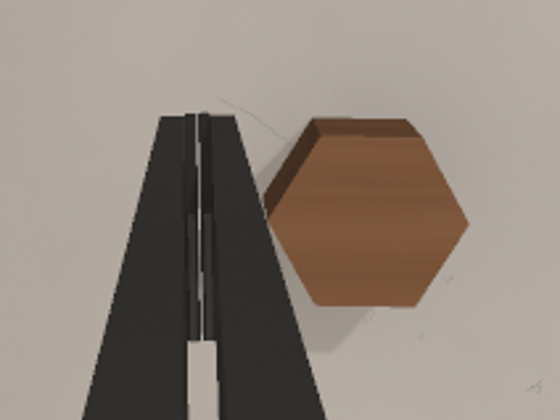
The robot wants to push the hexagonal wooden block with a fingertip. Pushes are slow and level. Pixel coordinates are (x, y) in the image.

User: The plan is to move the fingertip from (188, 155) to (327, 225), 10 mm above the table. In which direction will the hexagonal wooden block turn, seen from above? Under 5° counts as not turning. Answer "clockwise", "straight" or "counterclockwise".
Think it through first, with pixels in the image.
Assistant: In the image, it goes mostly right.
The center of mass is at (362, 210).
The push's line passes below the center of mass.
Pushing right, below the center of mass, turns it counterclockwise.
Answer: counterclockwise
